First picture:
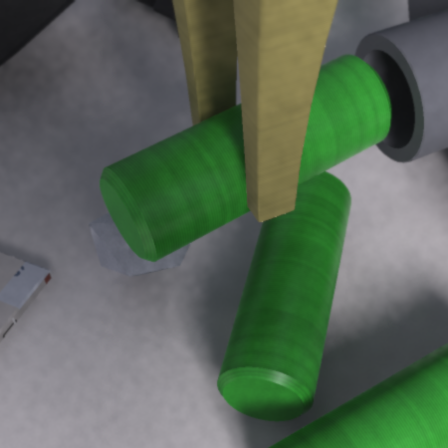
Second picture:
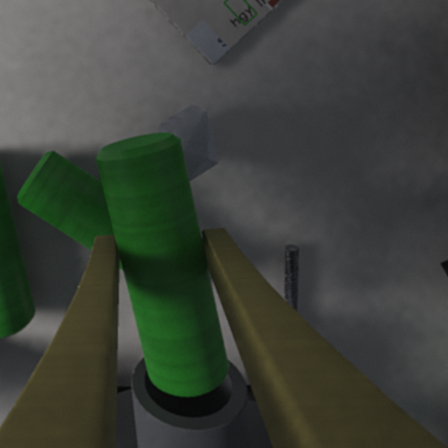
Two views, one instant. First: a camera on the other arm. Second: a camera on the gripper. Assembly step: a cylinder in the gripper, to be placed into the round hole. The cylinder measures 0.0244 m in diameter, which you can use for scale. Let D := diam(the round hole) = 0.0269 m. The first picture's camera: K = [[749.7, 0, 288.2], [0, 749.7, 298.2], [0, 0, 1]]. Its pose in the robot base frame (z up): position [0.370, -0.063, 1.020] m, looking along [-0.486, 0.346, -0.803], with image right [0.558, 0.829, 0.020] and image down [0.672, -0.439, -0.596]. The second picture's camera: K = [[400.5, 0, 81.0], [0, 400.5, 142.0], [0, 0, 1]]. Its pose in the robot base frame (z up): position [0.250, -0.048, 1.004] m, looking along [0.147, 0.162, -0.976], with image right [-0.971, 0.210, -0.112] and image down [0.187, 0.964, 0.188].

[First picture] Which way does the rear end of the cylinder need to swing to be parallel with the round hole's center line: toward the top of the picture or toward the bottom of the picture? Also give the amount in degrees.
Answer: 7° up
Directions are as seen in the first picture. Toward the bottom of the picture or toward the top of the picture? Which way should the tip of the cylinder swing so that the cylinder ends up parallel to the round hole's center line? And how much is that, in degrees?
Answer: 7° down
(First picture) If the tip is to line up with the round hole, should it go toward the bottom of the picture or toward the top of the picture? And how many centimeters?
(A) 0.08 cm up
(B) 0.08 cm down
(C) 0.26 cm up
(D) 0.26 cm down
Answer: D
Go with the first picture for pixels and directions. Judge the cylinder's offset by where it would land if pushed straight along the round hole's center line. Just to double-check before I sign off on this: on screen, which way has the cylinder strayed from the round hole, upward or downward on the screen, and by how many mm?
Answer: Upward, 2.6 mm
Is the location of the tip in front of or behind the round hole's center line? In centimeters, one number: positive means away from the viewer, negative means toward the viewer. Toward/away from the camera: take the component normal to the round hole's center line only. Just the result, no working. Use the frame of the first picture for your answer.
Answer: -0.20
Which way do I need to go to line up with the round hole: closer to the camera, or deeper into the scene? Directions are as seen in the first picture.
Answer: Deeper into the scene.
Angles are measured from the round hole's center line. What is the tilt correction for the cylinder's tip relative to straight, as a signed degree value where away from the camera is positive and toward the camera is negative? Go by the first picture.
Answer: -4°
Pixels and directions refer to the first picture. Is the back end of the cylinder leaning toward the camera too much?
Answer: Yes
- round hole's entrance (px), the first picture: (386, 100)
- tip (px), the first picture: (365, 96)
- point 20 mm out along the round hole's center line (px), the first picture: (321, 122)
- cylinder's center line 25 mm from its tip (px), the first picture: (288, 135)
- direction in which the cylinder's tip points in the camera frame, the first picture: [0.81, -0.48, 0.33]
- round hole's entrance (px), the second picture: (187, 381)
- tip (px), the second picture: (188, 370)
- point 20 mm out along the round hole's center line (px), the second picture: (182, 324)
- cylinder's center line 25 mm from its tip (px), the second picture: (171, 295)
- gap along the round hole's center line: 0.66 cm
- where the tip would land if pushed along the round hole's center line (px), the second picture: (189, 389)
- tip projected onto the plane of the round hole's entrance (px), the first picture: (386, 89)
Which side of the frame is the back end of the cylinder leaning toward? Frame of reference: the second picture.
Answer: Left
